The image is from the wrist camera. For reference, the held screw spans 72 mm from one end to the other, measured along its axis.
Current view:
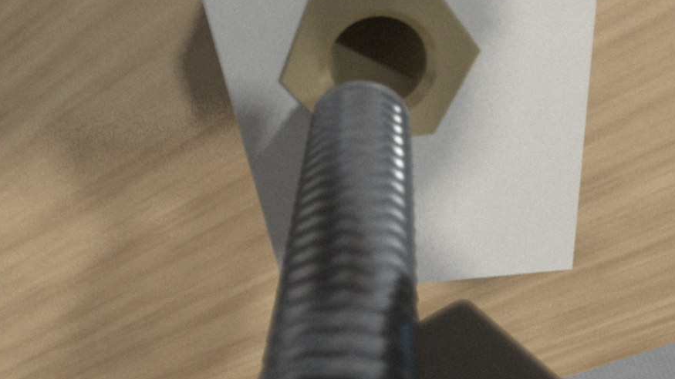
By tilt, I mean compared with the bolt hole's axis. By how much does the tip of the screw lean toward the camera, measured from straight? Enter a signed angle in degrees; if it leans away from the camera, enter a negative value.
3°
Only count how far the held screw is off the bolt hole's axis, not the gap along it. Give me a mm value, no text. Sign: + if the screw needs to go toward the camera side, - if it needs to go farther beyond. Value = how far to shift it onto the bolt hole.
2.5
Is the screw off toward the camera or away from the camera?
away from the camera
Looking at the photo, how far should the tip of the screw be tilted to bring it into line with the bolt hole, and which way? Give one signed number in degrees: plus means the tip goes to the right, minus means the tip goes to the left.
-4°
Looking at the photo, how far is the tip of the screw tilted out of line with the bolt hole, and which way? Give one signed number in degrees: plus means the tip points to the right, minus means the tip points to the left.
4°
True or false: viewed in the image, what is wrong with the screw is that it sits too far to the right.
False
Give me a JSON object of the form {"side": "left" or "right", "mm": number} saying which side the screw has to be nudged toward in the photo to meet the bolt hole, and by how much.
{"side": "right", "mm": 3.4}
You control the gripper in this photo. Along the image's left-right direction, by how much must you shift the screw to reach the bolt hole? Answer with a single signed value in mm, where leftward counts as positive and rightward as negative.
-3.4 mm
